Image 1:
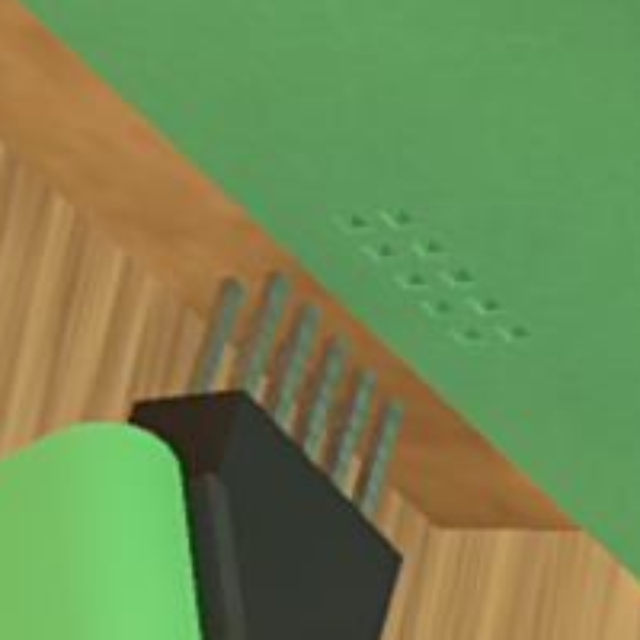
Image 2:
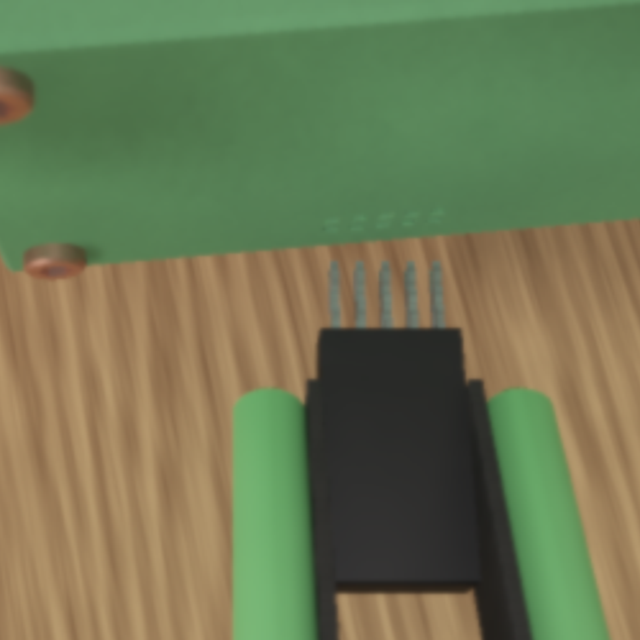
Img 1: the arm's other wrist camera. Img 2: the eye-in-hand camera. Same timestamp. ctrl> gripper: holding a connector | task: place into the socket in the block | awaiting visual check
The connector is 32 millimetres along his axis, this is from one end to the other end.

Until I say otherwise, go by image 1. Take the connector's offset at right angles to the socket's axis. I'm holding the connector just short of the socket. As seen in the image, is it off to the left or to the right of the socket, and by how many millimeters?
To the left, 4.5 mm
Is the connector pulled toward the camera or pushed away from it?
pushed
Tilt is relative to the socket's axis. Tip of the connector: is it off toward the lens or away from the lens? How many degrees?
Away from the lens, 6.5°
